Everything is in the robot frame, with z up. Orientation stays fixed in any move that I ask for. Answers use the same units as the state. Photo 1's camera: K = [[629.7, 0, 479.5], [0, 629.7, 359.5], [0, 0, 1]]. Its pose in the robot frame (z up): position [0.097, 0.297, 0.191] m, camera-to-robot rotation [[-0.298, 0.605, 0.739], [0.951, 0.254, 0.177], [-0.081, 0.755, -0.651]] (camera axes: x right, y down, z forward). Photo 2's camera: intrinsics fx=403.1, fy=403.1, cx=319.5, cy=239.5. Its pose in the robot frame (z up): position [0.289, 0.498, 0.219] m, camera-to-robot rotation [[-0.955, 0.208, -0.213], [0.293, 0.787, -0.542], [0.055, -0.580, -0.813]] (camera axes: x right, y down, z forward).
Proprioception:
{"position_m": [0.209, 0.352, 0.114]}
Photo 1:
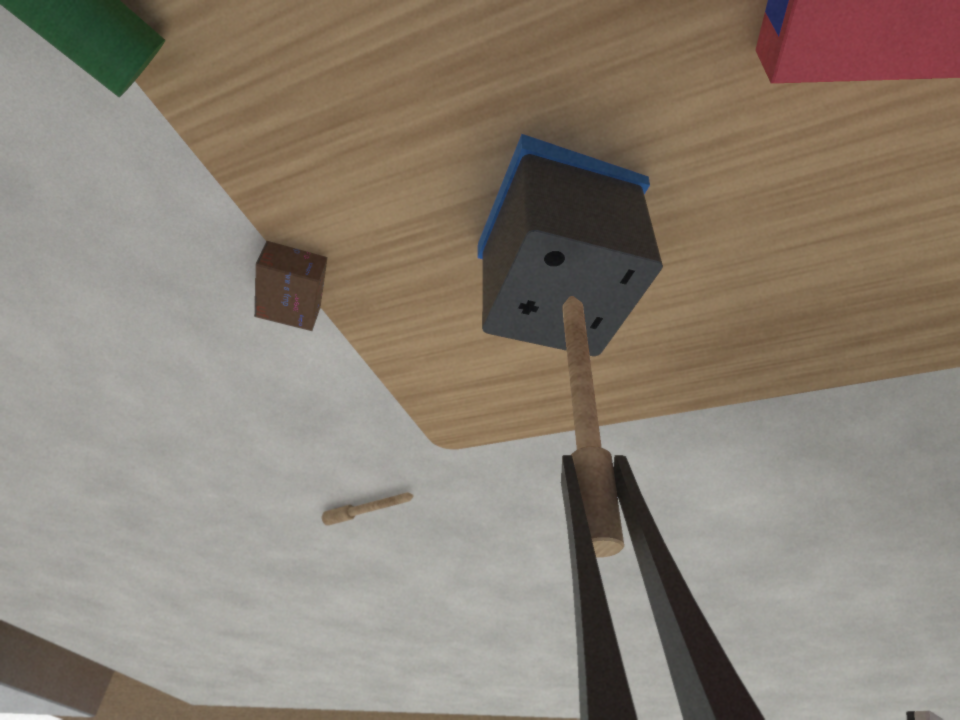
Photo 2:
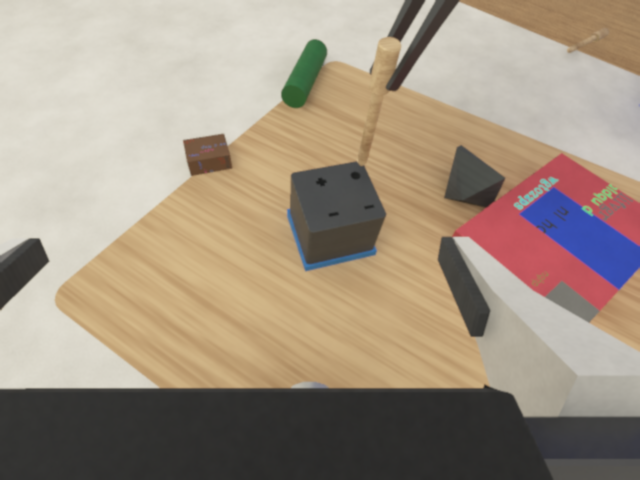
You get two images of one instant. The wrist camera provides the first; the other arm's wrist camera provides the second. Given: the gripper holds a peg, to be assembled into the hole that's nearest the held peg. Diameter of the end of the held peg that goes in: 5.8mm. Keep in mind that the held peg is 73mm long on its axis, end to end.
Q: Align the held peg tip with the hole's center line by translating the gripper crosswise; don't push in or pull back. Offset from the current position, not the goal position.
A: [-0.001, -0.004, 0.000]

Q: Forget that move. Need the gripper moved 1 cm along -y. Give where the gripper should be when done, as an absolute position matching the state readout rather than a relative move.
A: [0.209, 0.342, 0.114]
